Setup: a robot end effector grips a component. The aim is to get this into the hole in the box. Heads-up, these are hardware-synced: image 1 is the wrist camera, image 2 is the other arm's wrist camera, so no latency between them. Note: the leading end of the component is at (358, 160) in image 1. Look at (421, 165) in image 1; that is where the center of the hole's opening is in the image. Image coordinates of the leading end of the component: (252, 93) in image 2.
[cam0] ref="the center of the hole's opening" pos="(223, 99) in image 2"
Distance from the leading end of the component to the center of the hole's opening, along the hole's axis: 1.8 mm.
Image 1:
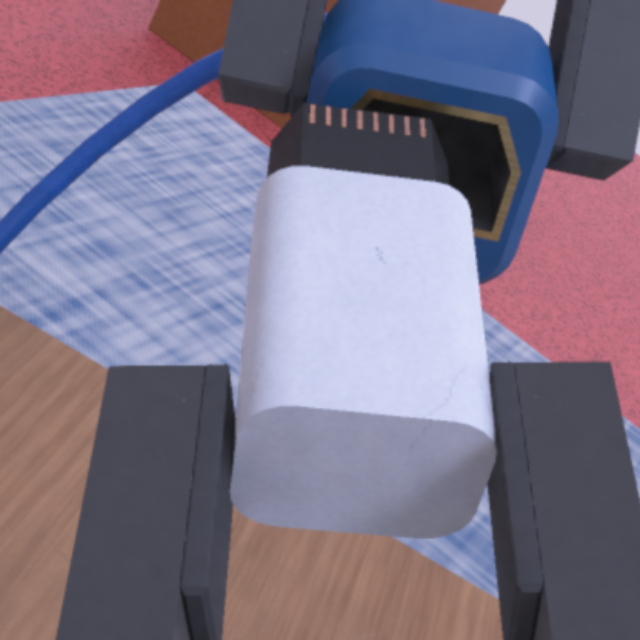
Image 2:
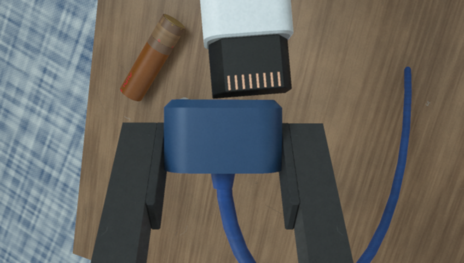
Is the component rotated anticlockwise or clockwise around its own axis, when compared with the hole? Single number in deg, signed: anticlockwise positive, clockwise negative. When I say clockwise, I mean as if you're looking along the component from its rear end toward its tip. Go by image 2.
+2

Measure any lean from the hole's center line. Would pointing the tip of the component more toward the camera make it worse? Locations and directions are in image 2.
Yes

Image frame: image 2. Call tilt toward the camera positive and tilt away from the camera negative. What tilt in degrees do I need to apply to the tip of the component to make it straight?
-5°

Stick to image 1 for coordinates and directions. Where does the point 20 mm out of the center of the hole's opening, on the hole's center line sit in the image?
(416, 260)

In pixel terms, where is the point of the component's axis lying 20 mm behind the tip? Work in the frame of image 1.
(359, 272)

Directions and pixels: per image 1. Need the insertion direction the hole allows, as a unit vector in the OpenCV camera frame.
[0.06, -0.64, 0.76]

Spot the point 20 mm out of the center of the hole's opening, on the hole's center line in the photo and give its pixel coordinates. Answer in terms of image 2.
(223, 23)

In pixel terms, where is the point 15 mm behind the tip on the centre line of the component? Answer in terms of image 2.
(247, 37)

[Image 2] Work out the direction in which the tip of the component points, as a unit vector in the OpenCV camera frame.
[0.09, 1.00, -0.02]

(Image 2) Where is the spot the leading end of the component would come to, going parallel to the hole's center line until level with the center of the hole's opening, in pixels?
(251, 100)

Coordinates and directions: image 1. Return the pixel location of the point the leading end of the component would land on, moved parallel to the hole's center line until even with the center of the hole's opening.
(359, 153)

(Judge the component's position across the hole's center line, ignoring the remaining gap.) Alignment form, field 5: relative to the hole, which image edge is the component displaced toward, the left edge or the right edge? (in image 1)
Left edge

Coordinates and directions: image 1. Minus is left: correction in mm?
8 mm

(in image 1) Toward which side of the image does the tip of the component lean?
Left

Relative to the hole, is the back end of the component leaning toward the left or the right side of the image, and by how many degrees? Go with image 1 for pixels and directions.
Toward the right side, 4 degrees
